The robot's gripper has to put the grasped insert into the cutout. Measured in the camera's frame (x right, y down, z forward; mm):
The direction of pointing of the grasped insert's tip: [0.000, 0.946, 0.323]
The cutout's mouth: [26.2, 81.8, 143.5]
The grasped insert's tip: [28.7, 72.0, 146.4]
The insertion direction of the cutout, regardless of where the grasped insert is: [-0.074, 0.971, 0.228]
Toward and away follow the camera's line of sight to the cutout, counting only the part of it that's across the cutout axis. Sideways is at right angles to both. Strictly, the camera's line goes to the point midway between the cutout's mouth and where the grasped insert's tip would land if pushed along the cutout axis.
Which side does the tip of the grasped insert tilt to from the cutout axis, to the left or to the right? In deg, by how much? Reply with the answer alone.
right, 2.5°

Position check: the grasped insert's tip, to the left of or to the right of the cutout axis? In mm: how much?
0 mm

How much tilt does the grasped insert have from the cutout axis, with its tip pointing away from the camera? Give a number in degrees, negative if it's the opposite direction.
+6.6

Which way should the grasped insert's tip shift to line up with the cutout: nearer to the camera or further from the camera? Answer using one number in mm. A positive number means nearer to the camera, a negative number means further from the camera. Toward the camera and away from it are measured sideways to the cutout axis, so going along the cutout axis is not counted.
+5
